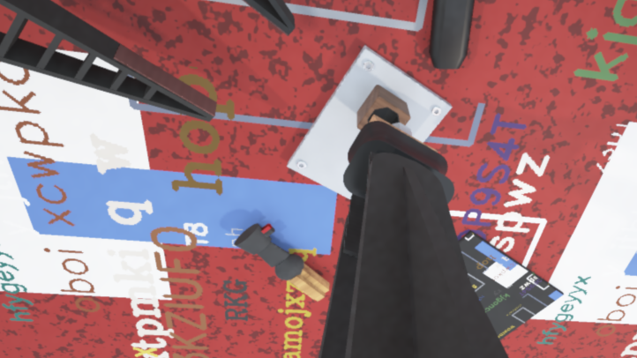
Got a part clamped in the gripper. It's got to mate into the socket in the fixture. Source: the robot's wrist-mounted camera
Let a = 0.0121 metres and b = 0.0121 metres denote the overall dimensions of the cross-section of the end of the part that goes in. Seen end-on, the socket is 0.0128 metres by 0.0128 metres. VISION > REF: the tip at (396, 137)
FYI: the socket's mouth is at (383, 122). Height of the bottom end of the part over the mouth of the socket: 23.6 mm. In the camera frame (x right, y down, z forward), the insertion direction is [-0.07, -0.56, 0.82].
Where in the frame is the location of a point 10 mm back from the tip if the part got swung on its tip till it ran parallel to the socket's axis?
(399, 149)
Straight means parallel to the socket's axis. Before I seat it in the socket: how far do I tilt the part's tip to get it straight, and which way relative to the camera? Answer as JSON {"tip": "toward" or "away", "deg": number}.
{"tip": "toward", "deg": 6.1}
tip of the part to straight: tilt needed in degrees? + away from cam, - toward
-6.1°
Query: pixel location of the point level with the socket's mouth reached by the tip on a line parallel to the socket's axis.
(392, 113)
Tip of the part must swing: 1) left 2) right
1
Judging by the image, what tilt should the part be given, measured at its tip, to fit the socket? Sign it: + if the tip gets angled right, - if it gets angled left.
-3.0°
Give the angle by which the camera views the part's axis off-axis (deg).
21.4 degrees
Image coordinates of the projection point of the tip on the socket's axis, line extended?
(387, 147)
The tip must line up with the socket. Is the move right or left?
left
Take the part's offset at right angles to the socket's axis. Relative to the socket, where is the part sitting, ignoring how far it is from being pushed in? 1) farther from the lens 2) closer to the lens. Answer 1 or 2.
2
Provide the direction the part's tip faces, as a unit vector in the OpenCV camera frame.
[0.00, -0.48, 0.88]
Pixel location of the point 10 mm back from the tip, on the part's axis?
(397, 147)
